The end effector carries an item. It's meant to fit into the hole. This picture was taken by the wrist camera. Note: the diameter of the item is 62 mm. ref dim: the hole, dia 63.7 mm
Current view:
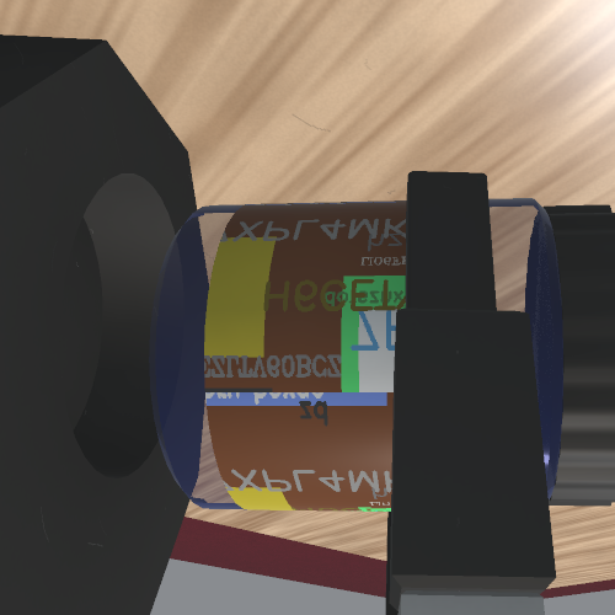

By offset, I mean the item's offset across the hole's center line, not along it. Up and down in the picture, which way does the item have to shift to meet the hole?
Up
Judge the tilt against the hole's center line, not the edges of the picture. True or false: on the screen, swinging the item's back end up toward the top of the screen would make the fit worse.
True
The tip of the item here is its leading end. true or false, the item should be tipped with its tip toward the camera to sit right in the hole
true
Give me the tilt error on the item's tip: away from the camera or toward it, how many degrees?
Away from the camera, 5°
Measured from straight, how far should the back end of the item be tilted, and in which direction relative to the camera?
5°, away from the camera
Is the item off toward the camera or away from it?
toward
